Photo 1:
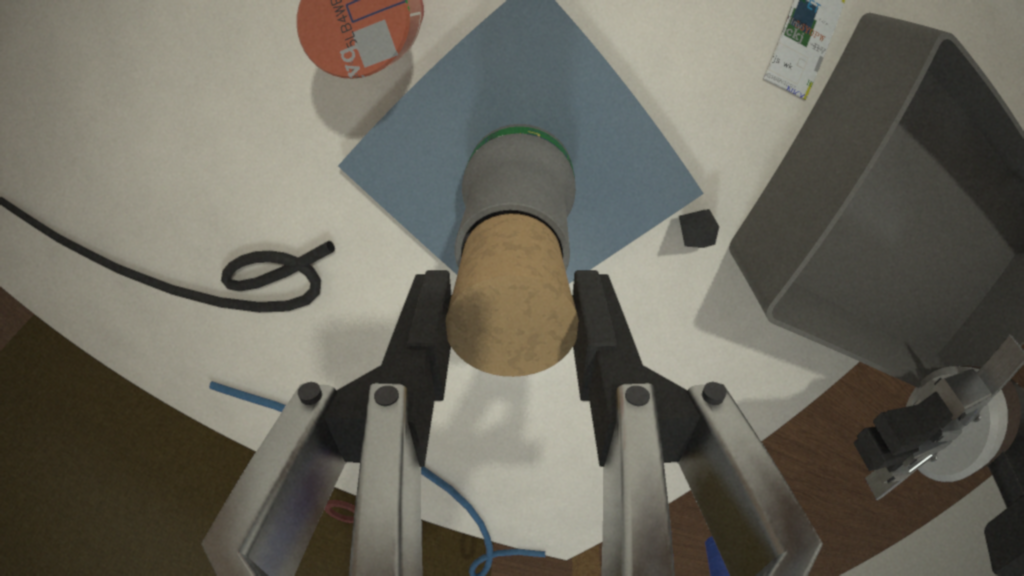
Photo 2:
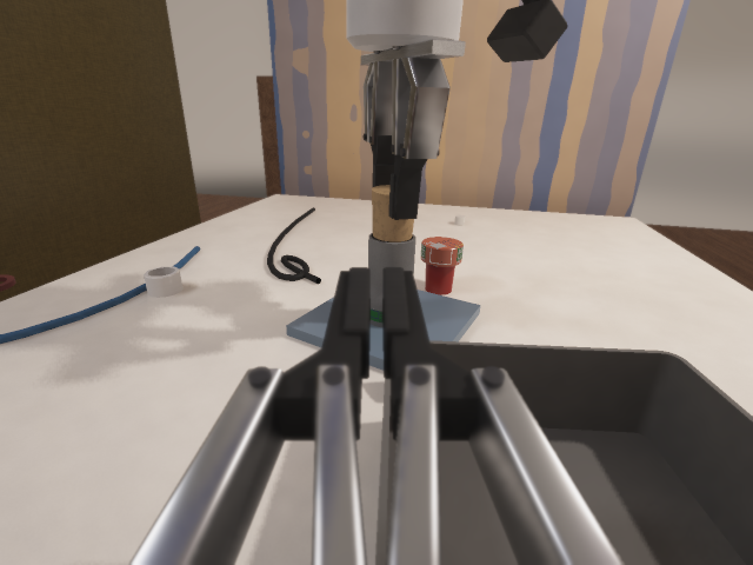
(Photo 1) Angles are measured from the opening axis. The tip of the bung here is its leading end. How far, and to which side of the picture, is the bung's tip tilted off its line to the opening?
3° to the left
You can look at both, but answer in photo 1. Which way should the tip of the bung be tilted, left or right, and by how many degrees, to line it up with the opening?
Right, 3 degrees
